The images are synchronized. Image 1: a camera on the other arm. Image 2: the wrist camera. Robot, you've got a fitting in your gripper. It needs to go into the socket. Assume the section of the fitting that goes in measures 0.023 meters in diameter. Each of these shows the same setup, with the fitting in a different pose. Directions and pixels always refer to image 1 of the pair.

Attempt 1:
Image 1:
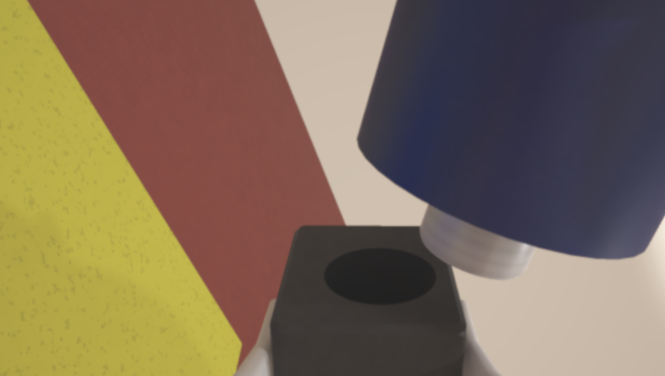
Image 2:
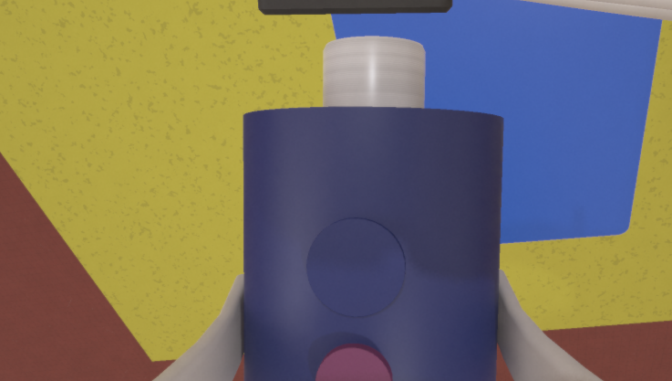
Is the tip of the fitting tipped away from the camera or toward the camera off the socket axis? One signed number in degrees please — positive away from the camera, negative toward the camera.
-2
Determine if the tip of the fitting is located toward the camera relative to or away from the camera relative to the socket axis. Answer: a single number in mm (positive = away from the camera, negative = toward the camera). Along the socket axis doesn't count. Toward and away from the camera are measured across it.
0
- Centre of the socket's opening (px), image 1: [380, 273]
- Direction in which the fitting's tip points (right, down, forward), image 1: [-0.28, 0.87, 0.41]
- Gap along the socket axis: 7 mm

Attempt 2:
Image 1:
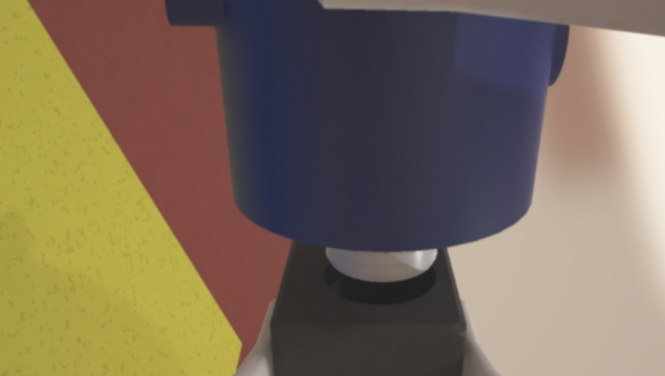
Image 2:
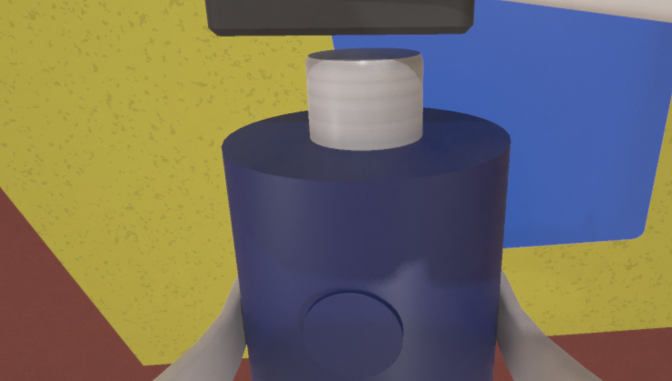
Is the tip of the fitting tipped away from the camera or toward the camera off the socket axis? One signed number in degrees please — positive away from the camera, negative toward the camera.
0
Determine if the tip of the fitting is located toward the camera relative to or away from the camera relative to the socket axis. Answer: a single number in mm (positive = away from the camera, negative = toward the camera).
0
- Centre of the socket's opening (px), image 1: [380, 273]
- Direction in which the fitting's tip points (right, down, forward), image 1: [-0.01, 0.90, 0.44]
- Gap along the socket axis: 5 mm

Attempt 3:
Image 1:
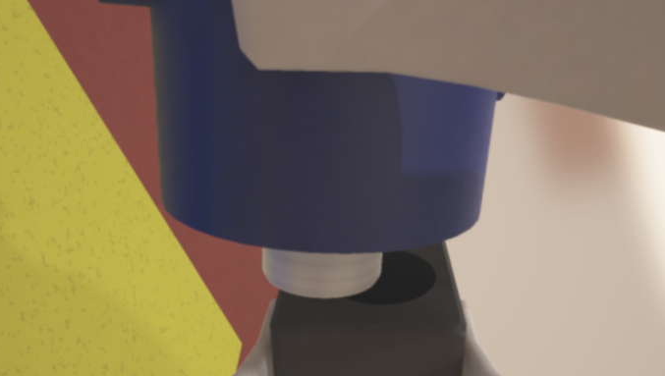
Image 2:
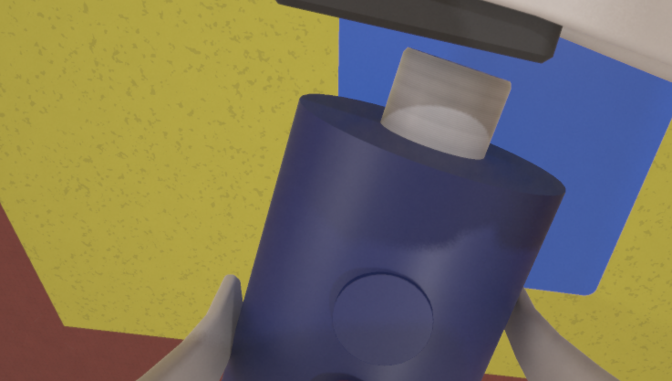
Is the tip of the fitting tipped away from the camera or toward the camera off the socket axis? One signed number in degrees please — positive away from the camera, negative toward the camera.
-6
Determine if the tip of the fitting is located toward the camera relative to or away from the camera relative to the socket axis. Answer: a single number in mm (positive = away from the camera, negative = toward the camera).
-7
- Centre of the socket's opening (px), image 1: [380, 273]
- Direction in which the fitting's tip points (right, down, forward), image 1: [-0.07, 0.94, 0.34]
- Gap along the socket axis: 5 mm

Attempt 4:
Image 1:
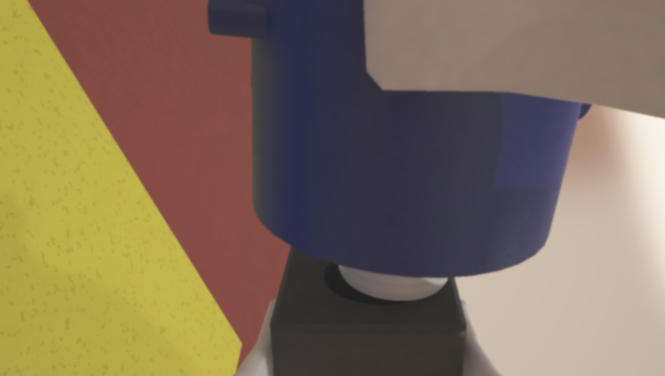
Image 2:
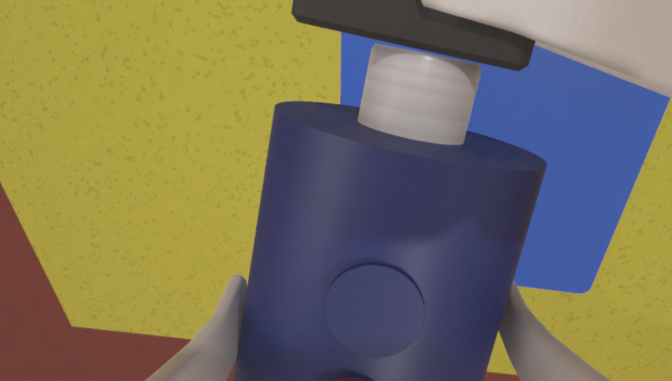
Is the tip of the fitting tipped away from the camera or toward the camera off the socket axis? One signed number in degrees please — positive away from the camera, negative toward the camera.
1
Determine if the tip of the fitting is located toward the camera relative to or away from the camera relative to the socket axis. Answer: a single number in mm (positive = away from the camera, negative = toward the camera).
-1
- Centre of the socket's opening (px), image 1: [380, 273]
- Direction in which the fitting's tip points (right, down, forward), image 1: [-0.09, 0.89, 0.44]
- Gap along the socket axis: 1 mm
